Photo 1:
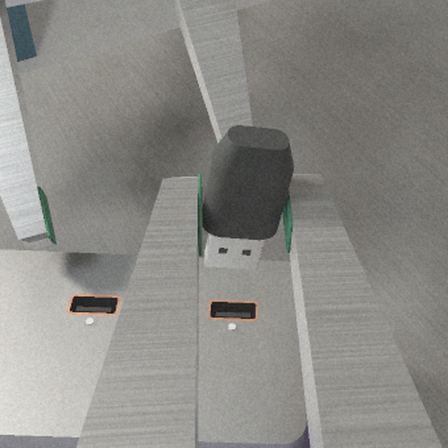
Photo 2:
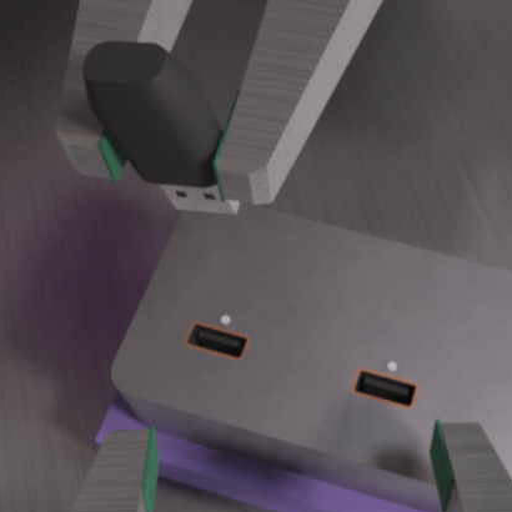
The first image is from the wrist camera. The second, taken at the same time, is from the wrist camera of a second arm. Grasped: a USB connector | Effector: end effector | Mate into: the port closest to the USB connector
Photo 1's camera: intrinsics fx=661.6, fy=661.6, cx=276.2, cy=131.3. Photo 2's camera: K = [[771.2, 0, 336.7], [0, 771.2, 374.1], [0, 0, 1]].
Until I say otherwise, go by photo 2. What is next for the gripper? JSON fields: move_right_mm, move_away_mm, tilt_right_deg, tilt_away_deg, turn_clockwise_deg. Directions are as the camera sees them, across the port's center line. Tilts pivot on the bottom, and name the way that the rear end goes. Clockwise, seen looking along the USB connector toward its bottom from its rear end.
{"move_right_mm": -6.5, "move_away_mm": -8.9, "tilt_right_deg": 10, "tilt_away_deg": 0, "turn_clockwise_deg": 5}
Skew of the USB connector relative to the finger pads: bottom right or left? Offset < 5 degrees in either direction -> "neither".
right
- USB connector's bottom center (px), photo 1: (230, 261)
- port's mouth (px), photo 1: (233, 310)
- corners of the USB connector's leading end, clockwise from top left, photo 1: (204, 252), (255, 255), (256, 270), (204, 267)
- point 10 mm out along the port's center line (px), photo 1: (233, 289)
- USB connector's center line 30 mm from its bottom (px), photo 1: (253, 161)
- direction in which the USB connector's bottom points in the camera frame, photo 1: [-0.19, 0.79, 0.58]
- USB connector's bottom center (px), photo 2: (209, 201)
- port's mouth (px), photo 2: (217, 340)
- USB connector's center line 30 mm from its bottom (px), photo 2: (141, 91)
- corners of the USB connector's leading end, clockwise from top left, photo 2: (181, 188), (242, 193), (237, 215), (175, 209)
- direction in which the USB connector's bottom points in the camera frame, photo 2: [0.17, 0.33, 0.93]
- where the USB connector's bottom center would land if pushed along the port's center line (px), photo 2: (235, 298)
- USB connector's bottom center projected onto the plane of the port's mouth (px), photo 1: (230, 346)
